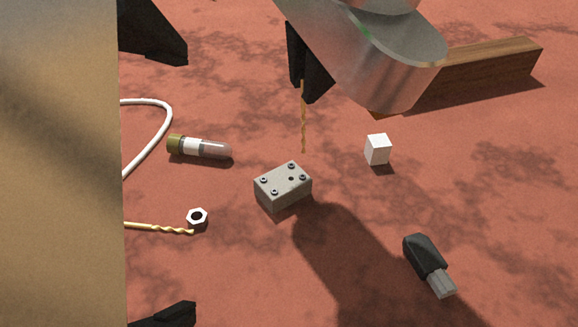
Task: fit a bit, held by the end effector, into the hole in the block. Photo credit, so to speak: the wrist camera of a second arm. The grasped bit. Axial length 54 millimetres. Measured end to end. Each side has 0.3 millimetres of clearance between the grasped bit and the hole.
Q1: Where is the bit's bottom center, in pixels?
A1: (303, 152)

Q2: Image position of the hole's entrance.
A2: (291, 178)

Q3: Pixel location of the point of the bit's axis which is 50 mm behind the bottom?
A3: (303, 85)

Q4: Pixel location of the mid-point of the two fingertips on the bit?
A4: (301, 92)

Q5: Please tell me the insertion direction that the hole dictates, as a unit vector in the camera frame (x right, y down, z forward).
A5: [-0.02, 0.69, 0.72]

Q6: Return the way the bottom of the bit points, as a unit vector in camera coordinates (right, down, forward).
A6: [0.02, 0.86, 0.51]

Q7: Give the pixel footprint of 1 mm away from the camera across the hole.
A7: 1.0

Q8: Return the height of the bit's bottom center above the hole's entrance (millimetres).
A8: 23 mm

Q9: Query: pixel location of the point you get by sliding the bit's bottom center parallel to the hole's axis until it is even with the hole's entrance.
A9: (301, 174)

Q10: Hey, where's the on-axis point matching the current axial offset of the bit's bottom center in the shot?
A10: (292, 156)

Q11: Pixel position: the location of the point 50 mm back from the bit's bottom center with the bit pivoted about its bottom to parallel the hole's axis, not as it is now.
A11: (307, 95)

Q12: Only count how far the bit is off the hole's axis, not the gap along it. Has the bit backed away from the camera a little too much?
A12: Yes

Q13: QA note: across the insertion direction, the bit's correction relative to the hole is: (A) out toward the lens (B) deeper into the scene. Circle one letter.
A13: A

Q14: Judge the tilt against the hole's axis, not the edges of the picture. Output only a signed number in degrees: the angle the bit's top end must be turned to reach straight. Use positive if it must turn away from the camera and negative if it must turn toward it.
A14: -15.4

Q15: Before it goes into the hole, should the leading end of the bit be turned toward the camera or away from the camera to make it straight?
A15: away

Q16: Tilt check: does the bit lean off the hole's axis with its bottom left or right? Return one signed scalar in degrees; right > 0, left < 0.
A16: 3.3

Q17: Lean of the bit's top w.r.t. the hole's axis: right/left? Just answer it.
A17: Left
